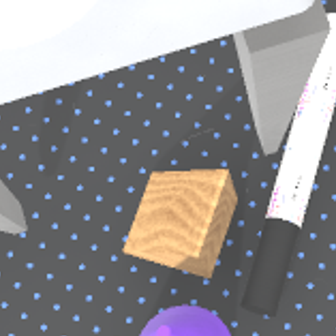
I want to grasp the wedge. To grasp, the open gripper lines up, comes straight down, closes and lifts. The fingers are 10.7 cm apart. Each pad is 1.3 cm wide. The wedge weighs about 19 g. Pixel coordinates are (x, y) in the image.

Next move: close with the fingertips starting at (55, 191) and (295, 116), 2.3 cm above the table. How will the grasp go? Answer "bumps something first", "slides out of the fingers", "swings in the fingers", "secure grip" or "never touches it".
never touches it
